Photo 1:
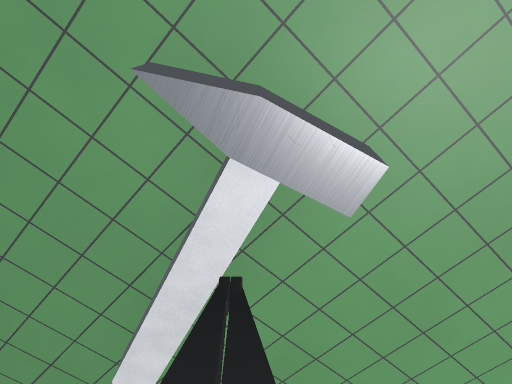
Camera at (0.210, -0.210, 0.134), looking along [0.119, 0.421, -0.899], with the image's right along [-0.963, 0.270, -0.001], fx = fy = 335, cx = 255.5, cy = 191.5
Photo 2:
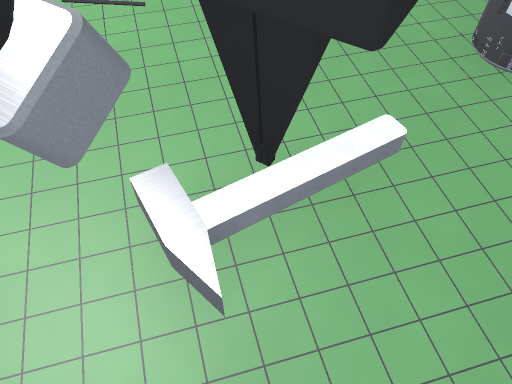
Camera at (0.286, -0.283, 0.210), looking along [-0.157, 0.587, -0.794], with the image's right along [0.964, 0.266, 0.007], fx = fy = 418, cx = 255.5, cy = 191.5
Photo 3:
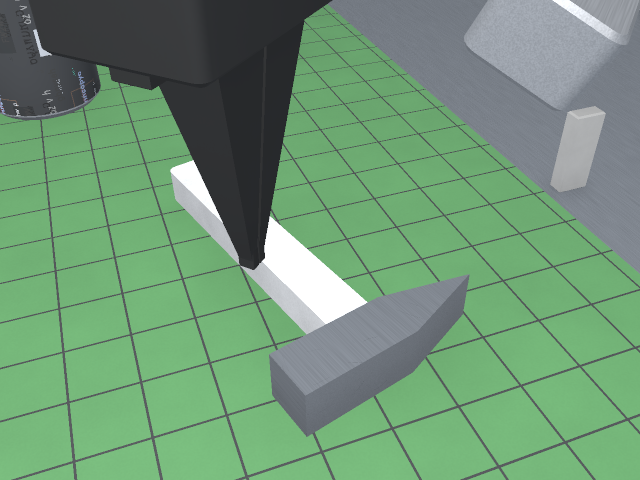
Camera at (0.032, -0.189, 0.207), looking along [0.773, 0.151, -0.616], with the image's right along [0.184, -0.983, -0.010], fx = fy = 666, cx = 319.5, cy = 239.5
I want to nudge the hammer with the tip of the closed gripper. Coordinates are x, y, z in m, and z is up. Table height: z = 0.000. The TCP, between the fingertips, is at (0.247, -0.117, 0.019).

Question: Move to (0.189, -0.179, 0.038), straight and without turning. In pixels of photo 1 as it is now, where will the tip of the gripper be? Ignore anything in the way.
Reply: (355, 121)

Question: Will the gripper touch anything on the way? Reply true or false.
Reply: false

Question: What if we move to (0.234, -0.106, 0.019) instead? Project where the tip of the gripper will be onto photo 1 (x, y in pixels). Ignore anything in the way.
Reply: (266, 294)

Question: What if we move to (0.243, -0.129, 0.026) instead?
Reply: (231, 267)

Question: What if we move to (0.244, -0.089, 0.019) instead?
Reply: (254, 324)
